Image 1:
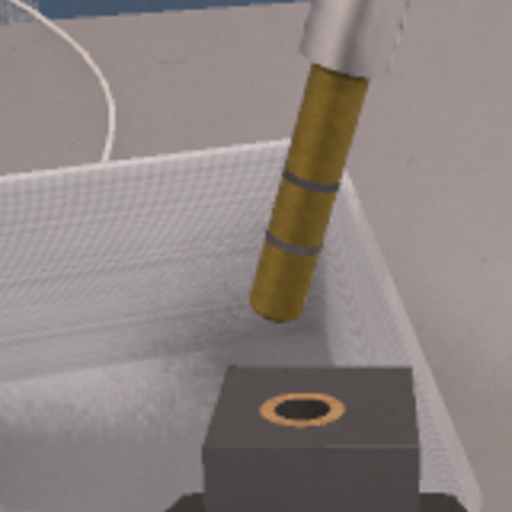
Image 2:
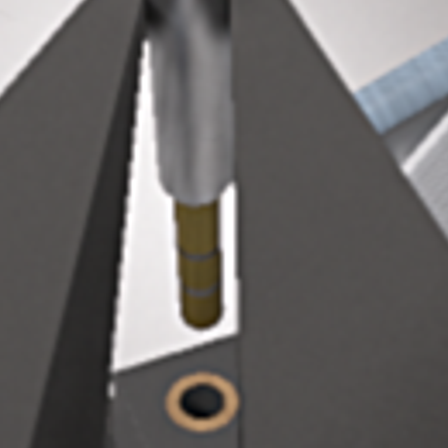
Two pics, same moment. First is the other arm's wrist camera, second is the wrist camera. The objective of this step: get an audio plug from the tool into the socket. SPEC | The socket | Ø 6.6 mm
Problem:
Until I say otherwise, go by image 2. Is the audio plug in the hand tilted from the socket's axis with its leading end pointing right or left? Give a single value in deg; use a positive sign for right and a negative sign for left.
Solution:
+1

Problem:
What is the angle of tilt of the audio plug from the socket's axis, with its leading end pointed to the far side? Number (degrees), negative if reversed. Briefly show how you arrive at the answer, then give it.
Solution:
If it were straight, the audio plug would be seen about 50° from end-on
It's seen about 32° from end-on
Its tail end leans 50 - 32 = 18° to the near side, so its leading end points to the far side
So: +18

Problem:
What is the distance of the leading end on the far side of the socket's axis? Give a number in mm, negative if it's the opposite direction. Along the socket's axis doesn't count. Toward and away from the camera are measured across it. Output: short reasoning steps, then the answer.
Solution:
Image 2: leading end at (202, 313), socket at (202, 401)
Image 1: leading end at (273, 313), socket at (302, 409)
Let g be the gap along the axis, d the offset away from image 2's camera, and s the offset to the right in image 2
s ≈ 0.2 mm
In image 2 it looks 10.5 mm out along the axis: 0.72 g + 0.69 d = 10.5
In image 1 it looks -3.1 mm across the axis (right is positive): -0.91 d + 0.42 s = -3.1
Solving: g = 11.2 mm, d = 3.5 mm
So: +3.5
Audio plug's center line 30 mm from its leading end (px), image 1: (343, 61)
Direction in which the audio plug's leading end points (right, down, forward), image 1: [-0.27, 0.89, 0.38]
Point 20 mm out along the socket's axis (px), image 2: (199, 276)
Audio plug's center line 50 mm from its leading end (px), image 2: (190, 58)
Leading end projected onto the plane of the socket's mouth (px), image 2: (203, 381)
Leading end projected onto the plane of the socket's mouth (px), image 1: (275, 404)

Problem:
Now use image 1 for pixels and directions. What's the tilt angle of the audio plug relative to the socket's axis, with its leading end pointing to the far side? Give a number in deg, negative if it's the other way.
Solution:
+8

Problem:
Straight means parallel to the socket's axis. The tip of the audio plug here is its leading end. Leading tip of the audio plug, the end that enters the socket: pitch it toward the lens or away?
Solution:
Toward the lens

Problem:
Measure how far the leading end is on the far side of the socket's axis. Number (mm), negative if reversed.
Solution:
+1.7

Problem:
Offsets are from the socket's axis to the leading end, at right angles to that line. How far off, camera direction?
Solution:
1.7 mm too far from the camera.
